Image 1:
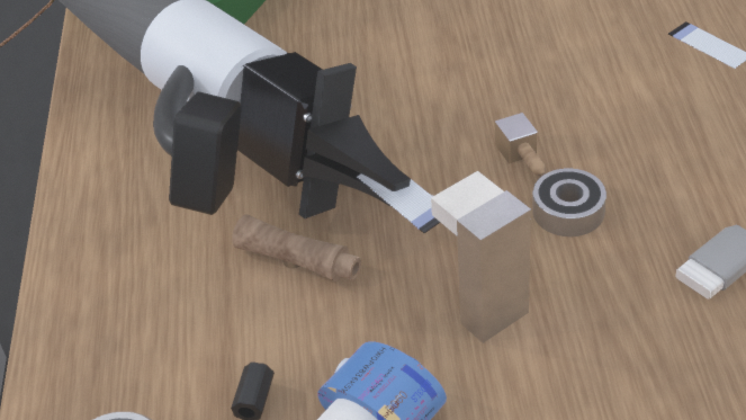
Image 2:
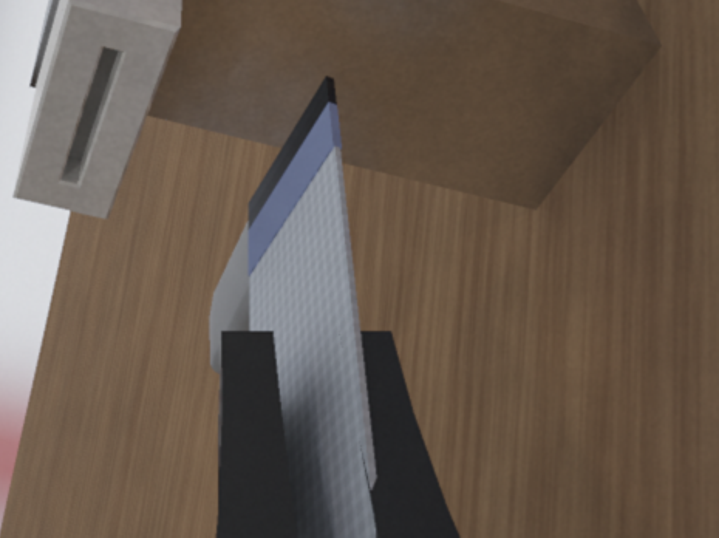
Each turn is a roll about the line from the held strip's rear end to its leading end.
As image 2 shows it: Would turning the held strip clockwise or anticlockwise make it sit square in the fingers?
anticlockwise
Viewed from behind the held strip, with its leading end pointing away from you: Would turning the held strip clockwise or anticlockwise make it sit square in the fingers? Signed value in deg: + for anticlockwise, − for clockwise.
21
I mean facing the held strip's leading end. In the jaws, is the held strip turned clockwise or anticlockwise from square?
anticlockwise
